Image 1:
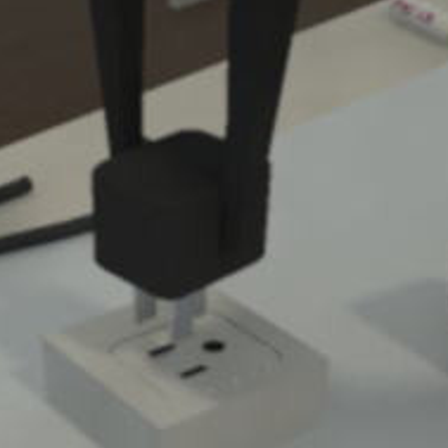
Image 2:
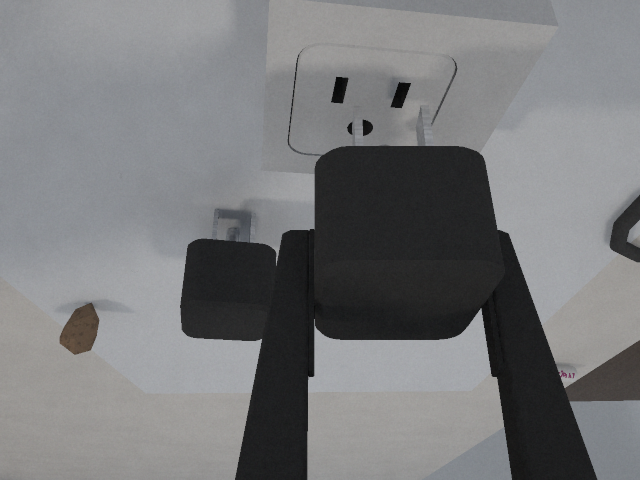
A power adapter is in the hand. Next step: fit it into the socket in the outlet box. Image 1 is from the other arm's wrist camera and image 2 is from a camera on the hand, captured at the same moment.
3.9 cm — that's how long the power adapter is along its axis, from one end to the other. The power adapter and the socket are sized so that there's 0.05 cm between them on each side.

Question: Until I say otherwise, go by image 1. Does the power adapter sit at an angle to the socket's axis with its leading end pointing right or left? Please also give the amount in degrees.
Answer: 0°
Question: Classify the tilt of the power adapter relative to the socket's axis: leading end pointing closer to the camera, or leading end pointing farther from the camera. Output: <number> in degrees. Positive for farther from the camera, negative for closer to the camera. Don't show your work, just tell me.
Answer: 0
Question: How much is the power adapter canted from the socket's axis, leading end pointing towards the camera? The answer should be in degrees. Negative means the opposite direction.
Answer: 0
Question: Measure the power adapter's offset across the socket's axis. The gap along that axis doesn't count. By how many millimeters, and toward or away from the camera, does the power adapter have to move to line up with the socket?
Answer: 1 mm toward the camera.
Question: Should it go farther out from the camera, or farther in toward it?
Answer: Farther in toward the camera, 1 mm.
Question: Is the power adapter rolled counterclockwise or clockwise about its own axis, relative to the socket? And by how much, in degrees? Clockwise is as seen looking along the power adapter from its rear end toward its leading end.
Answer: 7° counterclockwise
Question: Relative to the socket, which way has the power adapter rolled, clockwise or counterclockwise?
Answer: Counterclockwise
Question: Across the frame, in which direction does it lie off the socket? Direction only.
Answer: left
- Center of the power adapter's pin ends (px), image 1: (178, 322)
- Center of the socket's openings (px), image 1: (194, 354)
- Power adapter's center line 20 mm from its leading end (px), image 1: (179, 243)
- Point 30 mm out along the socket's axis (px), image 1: (197, 236)
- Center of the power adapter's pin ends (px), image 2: (386, 132)
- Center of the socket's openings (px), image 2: (365, 110)
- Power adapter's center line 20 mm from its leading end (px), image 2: (392, 216)
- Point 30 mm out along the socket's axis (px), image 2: (373, 232)
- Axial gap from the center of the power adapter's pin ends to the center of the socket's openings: 8 mm
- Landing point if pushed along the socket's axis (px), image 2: (383, 103)
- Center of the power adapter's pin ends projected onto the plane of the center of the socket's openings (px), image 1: (177, 351)
